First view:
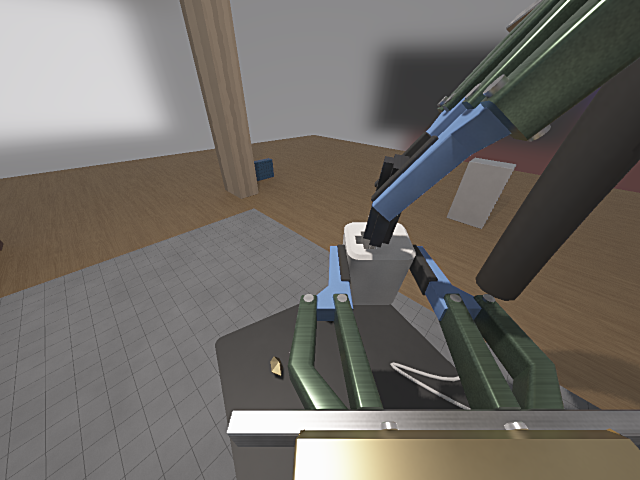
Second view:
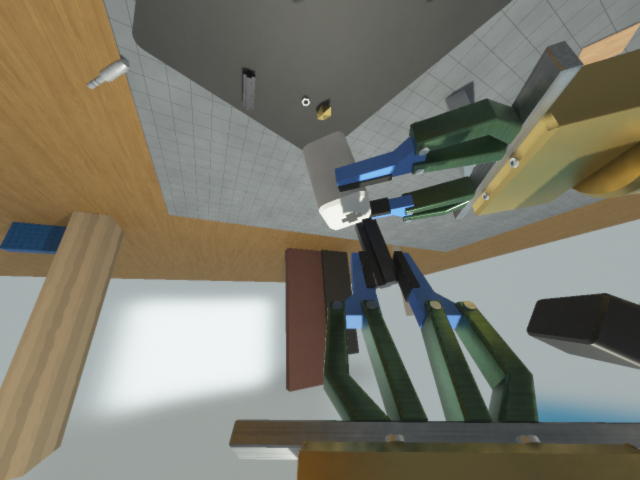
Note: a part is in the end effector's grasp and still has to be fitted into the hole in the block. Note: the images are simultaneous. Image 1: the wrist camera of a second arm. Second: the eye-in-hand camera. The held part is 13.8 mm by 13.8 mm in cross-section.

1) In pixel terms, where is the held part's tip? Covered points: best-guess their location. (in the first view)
(376,237)

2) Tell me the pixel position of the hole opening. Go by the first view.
(368,239)

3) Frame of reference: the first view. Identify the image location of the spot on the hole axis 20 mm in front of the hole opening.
(374,212)

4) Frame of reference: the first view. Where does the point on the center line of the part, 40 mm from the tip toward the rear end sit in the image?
(399,168)

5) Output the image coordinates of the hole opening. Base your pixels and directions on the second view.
(352,217)

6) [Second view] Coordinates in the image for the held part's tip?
(364,223)

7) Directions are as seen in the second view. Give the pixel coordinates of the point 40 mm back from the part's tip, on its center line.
(386,280)

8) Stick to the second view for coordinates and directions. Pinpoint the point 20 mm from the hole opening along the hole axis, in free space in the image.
(361,243)

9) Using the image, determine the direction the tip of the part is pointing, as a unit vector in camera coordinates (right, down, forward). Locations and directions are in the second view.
[-0.23, -0.87, 0.44]

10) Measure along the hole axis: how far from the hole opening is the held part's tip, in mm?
8.1 mm

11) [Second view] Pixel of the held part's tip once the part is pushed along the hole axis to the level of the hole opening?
(361,213)

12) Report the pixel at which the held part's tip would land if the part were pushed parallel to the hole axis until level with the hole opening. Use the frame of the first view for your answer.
(373,247)

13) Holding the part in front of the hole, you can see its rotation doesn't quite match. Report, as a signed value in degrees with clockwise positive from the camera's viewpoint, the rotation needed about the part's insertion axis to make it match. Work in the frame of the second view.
-17 degrees

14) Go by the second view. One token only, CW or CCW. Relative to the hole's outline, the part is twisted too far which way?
CW

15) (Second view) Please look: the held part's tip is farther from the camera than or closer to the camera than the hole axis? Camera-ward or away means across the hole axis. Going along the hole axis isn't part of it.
closer

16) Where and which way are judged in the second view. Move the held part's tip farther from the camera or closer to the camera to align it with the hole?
farther

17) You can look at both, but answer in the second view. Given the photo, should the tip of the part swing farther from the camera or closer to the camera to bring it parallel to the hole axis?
closer

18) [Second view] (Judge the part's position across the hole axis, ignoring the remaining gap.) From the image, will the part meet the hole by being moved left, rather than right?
Yes

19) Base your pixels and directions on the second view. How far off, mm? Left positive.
-6.8 mm
